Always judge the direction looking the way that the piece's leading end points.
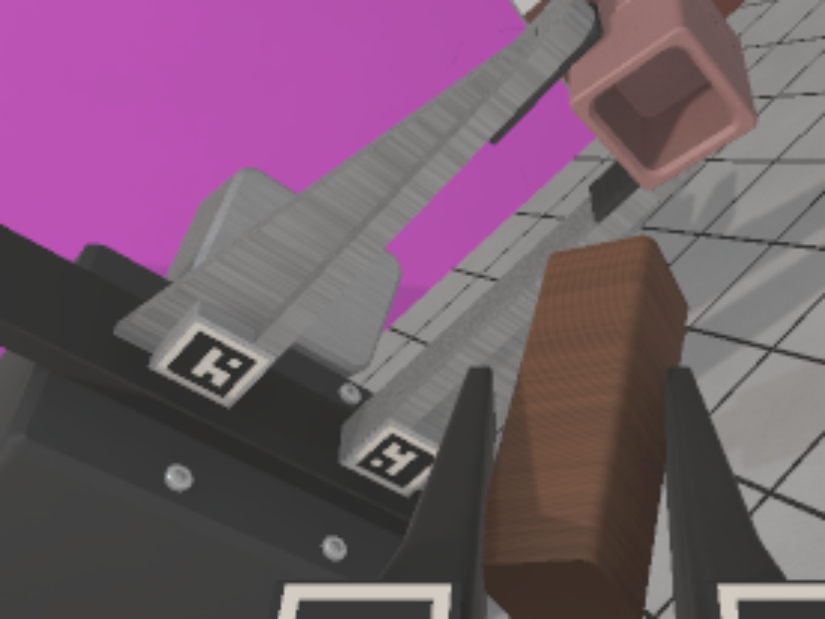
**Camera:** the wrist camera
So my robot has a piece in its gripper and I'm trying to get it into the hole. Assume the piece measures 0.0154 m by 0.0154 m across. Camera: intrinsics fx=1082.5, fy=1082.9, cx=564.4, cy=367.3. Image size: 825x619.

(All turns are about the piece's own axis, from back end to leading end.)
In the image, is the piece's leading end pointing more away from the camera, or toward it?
away
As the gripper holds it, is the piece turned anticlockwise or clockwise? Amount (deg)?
25° anticlockwise
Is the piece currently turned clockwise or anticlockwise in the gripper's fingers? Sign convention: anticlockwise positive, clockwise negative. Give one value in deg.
25
